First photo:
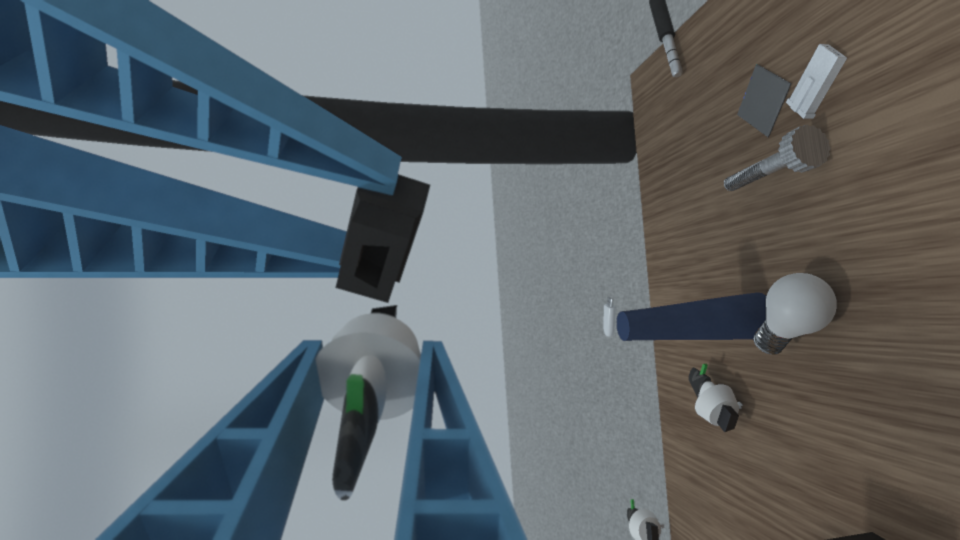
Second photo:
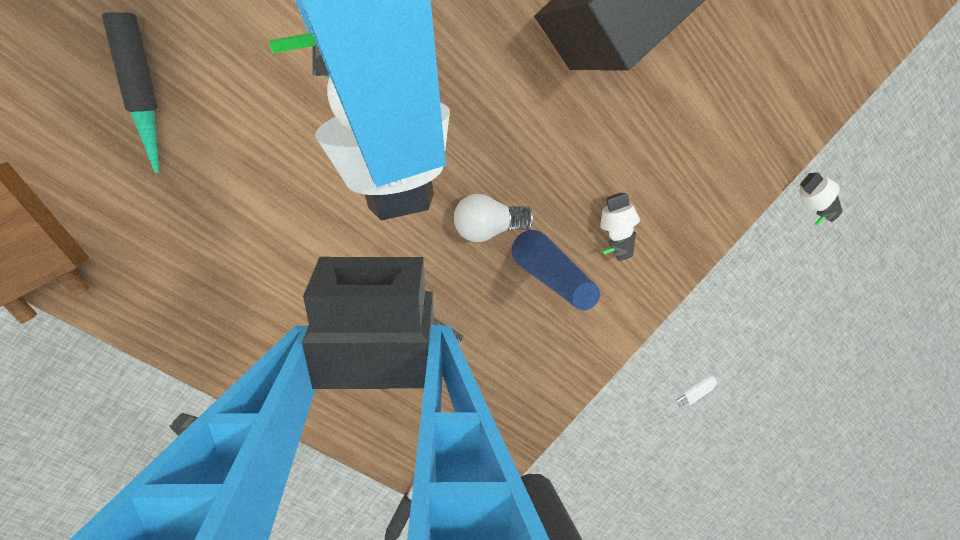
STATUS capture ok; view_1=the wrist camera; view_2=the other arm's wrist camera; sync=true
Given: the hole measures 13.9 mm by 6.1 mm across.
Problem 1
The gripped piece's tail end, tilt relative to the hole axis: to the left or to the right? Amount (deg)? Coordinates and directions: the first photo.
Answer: 0.2 degrees right
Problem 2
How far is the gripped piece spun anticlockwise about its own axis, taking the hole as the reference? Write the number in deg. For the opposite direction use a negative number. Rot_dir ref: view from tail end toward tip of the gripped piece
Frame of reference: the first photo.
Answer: 12.0
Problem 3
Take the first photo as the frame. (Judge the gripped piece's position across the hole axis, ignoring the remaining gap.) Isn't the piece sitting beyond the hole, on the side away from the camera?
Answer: Yes
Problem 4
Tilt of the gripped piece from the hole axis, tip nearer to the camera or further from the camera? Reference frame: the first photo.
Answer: further
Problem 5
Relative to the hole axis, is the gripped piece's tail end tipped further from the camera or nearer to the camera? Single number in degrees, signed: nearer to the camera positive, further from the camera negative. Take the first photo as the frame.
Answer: 8.1
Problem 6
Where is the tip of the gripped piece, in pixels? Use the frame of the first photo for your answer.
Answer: (384, 325)
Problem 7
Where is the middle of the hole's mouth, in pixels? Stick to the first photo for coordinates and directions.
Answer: (370, 264)
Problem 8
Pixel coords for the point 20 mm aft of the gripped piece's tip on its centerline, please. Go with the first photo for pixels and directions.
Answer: (367, 387)
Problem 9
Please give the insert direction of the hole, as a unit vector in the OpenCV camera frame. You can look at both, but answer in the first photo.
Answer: [0.06, -0.63, 0.77]
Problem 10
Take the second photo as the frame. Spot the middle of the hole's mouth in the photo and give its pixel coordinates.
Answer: (366, 275)
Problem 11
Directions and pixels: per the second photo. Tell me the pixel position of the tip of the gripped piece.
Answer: (403, 209)
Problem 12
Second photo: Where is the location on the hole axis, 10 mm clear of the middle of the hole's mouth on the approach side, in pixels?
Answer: (360, 230)
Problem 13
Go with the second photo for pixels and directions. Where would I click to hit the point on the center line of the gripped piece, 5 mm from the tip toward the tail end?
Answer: (398, 185)
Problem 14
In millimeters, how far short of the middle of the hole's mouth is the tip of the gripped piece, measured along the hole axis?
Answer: 11 mm
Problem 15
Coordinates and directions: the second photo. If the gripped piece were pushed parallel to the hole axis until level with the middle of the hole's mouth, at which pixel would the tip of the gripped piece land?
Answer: (406, 256)
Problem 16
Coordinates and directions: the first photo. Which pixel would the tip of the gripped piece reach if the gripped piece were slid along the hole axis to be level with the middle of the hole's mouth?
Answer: (392, 294)
